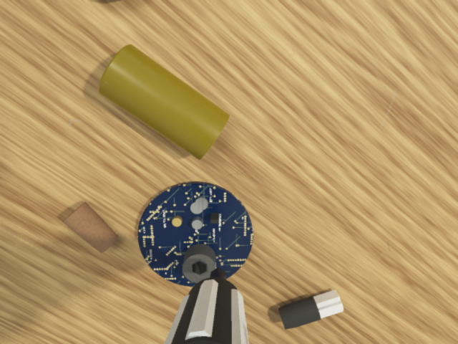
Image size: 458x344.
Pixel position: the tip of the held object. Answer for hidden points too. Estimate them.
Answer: (218, 275)

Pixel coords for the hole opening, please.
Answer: (199, 268)

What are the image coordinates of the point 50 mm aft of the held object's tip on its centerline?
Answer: (213, 316)

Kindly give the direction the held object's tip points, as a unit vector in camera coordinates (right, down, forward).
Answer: [0.00, 0.05, 1.00]

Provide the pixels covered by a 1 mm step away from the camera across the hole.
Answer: 1.6

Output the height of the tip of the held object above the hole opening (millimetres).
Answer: 15.6 mm

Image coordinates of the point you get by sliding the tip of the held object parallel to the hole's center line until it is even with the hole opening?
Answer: (218, 258)

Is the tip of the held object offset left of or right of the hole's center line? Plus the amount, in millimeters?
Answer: right, 10.2 mm

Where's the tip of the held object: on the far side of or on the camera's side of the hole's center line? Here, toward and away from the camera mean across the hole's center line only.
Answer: camera's side

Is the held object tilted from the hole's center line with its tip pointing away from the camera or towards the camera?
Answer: away

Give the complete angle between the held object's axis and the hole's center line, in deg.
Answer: 20°
